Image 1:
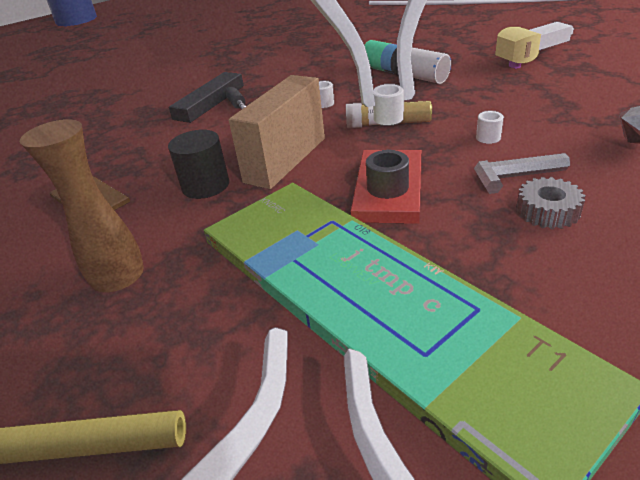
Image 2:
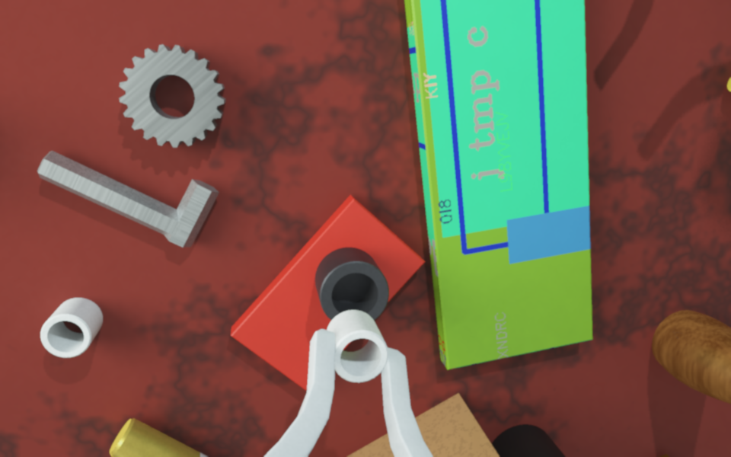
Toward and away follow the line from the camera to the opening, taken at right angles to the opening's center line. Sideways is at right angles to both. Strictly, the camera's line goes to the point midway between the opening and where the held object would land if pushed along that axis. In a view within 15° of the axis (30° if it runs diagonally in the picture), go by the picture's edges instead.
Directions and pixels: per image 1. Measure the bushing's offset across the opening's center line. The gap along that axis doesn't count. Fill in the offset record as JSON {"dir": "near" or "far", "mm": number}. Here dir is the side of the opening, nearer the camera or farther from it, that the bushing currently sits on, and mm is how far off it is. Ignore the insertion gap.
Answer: {"dir": "far", "mm": 5.4}

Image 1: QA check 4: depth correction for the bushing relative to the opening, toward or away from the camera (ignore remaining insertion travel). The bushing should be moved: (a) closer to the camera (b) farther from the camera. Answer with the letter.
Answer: a

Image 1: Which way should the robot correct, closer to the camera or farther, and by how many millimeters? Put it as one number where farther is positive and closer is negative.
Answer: -5.4 mm

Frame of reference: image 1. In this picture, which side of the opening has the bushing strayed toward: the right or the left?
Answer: It has strayed toward the right.

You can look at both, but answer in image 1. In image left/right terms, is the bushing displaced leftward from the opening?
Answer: No
